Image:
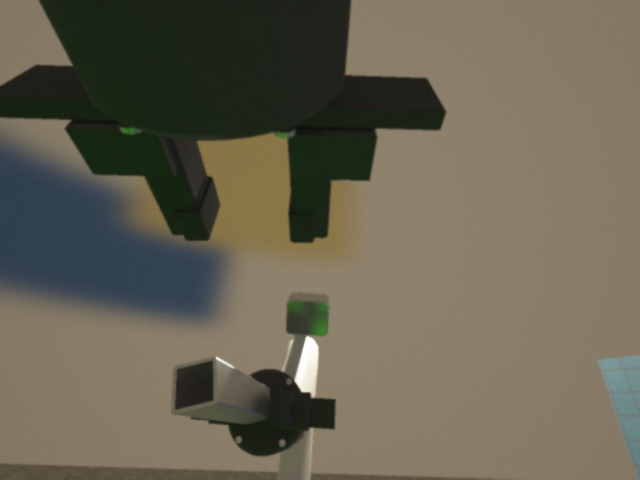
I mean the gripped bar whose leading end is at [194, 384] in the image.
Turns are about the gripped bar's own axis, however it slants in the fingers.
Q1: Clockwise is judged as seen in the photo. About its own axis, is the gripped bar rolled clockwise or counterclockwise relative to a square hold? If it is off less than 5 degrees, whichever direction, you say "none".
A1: Counterclockwise

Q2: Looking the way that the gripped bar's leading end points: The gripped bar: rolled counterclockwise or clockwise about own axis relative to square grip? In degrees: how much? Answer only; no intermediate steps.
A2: Clockwise, 15.7 degrees

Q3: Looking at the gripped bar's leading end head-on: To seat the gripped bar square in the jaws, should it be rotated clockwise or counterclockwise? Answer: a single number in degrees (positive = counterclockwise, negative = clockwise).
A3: -15.7

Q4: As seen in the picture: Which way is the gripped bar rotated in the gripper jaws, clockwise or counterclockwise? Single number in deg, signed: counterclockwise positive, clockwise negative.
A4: 15.7
